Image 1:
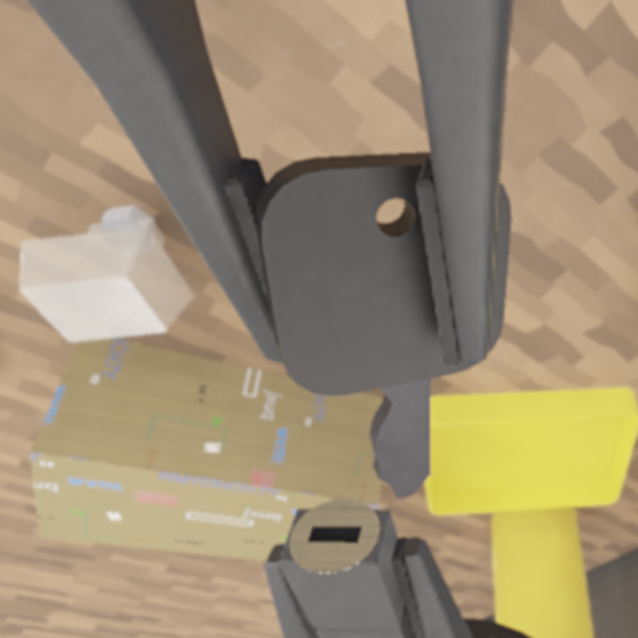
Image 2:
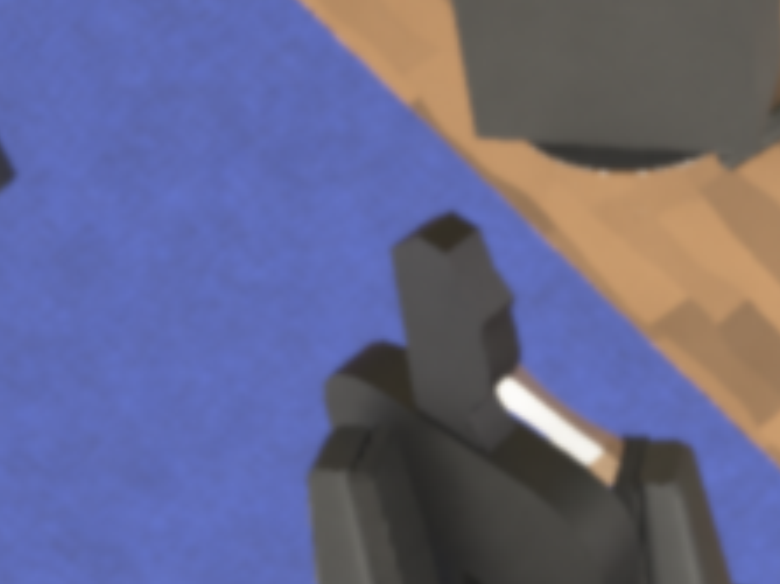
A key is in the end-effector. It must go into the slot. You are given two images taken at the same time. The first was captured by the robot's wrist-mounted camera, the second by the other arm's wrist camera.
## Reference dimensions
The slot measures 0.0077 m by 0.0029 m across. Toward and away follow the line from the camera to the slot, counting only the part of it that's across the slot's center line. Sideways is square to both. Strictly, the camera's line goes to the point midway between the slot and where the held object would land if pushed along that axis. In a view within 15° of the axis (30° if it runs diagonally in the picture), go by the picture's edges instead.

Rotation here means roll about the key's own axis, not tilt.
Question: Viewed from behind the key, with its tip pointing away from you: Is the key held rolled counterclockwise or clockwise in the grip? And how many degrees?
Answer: counterclockwise, 28.6 degrees
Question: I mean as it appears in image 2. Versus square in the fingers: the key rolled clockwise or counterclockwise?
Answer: clockwise
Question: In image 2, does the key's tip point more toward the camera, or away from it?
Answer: toward
